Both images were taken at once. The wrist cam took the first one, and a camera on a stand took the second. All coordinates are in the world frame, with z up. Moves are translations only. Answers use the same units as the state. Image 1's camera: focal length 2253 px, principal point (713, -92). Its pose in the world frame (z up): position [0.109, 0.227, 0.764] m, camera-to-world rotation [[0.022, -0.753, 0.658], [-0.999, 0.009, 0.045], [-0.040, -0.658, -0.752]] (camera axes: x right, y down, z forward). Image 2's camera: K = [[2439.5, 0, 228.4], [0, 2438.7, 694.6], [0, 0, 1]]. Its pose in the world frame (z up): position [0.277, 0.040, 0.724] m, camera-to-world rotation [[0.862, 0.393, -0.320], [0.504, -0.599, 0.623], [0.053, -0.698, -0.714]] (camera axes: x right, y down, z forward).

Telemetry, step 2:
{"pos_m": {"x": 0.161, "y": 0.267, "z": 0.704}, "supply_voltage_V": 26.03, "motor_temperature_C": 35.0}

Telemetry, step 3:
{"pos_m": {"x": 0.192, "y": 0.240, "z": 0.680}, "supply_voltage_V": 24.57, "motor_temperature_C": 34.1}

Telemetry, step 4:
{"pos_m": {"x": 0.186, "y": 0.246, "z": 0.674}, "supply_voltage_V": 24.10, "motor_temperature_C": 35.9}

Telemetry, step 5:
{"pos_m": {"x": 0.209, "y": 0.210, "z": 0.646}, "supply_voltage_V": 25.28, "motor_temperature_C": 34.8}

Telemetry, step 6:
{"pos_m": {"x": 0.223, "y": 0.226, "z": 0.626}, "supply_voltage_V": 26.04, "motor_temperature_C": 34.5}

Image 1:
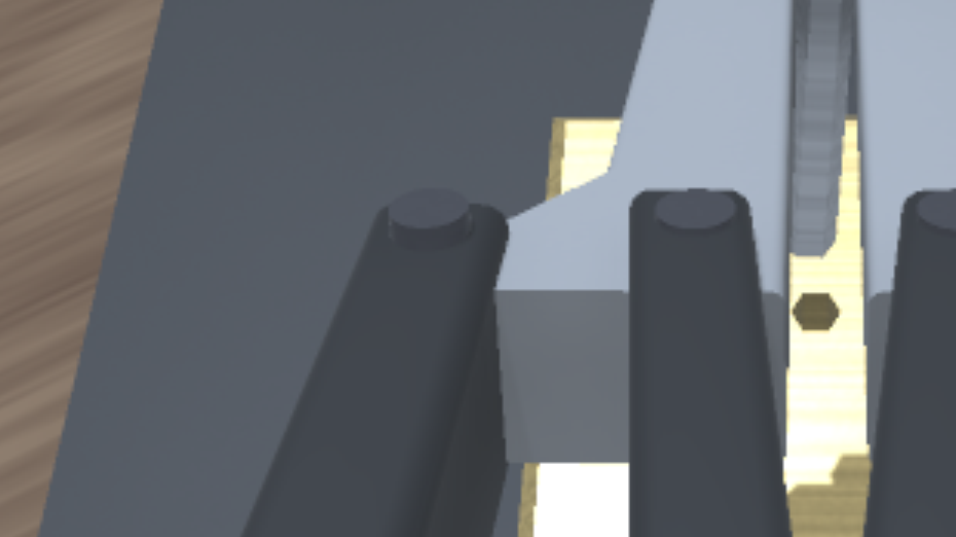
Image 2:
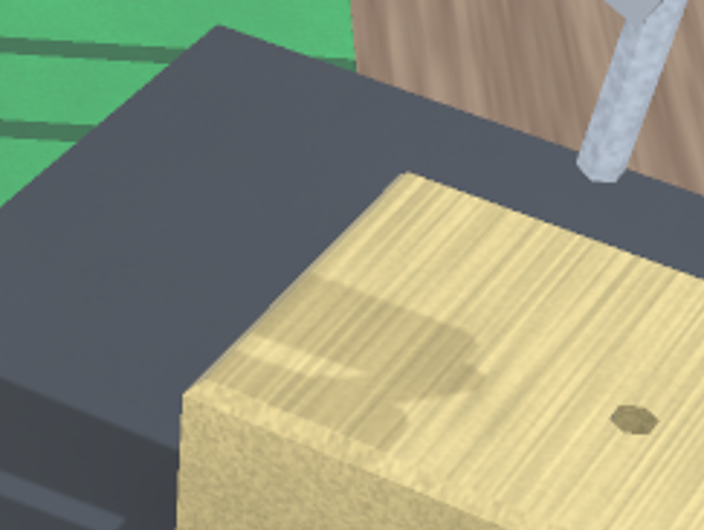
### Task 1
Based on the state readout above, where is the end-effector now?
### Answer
{"x": 0.223, "y": 0.226, "z": 0.626}
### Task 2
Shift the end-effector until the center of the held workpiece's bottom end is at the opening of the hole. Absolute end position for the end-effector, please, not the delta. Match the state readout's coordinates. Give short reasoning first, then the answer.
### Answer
Now at {"x": 0.223, "y": 0.226, "z": 0.626}
Move by {"x": 0.009, "y": -0.001, "z": -0.026}
x: 0.223 + 0.009 = 0.232
y: 0.226 - 0.001 = 0.225
z: 0.626 - 0.026 = 0.600
=> {"x": 0.232, "y": 0.225, "z": 0.600}
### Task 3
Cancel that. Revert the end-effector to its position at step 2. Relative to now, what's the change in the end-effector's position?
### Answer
{"x": -0.062, "y": 0.041, "z": 0.078}
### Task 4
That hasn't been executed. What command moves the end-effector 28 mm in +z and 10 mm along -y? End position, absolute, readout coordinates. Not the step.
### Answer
{"x": 0.223, "y": 0.216, "z": 0.654}
